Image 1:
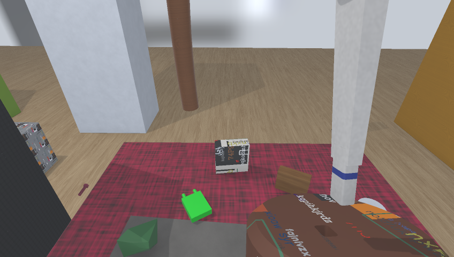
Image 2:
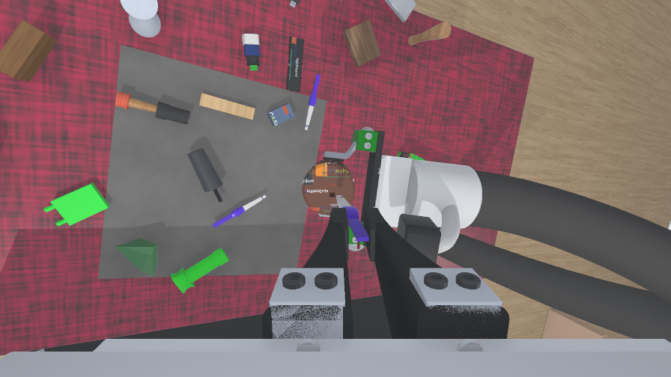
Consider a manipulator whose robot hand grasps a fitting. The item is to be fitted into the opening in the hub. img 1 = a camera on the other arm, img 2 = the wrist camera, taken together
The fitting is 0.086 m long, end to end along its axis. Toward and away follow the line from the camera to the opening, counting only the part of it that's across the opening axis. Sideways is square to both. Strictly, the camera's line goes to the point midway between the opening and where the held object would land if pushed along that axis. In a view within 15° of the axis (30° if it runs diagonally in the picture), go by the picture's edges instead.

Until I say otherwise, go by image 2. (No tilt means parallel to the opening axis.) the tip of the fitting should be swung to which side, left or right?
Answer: right
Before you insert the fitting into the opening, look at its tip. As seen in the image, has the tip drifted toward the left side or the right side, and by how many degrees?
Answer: The left side, 7 degrees
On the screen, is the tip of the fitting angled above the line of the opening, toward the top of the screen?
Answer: Yes
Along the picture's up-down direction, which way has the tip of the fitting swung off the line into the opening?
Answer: Upward
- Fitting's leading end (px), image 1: [341, 199]
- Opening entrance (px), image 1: [325, 230]
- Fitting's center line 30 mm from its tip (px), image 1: [356, 40]
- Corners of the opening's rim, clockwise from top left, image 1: [313, 225], [327, 224], [339, 236], [324, 236]
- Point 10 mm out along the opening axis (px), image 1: [328, 187]
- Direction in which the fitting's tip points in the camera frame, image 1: [0.03, 0.97, 0.22]
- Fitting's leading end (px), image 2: [339, 197]
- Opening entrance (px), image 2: [332, 194]
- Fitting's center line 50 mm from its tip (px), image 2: [350, 216]
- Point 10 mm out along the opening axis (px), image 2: [332, 197]
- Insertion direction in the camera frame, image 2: [0.00, -0.15, 0.99]
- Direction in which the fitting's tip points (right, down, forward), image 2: [-0.13, -0.21, 0.97]
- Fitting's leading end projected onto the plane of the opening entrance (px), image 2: [338, 195]
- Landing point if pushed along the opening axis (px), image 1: [338, 244]
